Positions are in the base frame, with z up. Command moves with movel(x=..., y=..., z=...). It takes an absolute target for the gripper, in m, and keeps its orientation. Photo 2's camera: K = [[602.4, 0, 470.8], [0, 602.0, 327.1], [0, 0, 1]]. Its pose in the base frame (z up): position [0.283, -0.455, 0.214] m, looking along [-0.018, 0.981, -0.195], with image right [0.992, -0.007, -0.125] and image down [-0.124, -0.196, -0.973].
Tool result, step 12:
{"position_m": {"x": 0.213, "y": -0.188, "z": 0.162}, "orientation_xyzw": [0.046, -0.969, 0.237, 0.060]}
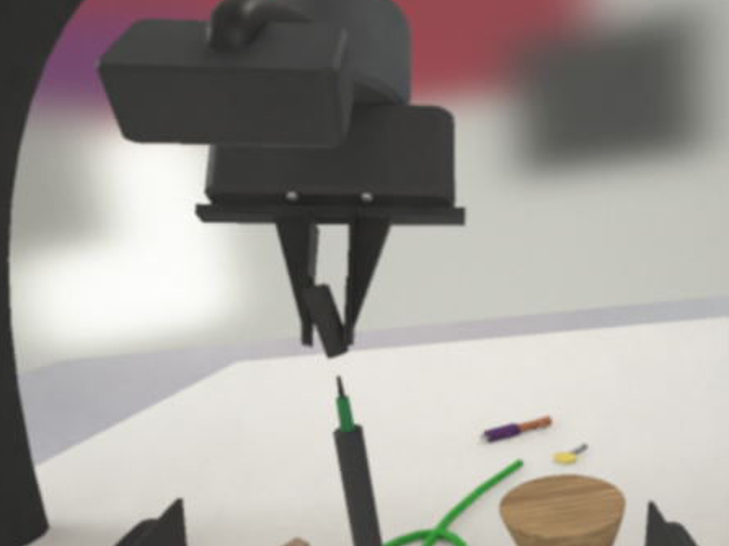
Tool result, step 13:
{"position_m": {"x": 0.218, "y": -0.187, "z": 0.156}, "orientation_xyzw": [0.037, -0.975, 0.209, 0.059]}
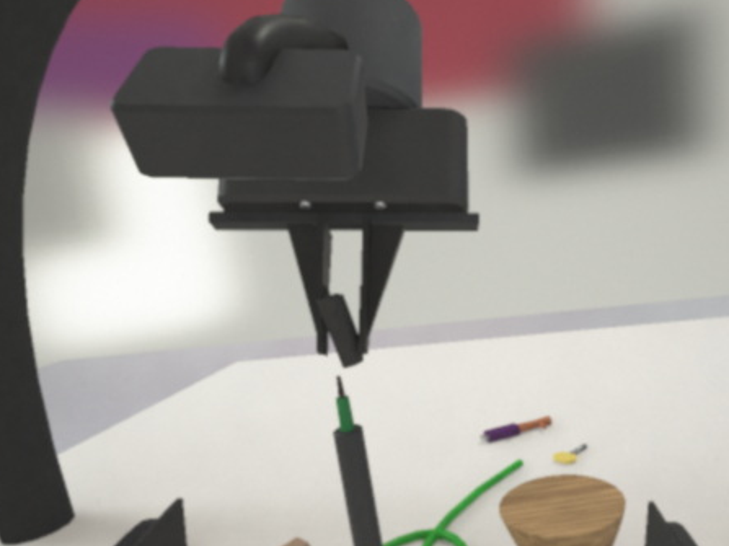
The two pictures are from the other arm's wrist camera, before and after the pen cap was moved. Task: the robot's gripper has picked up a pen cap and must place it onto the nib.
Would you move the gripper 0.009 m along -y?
movel(x=0.218, y=-0.196, z=0.156)
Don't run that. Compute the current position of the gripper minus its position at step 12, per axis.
{"x": 0.005, "y": 0.001, "z": -0.006}
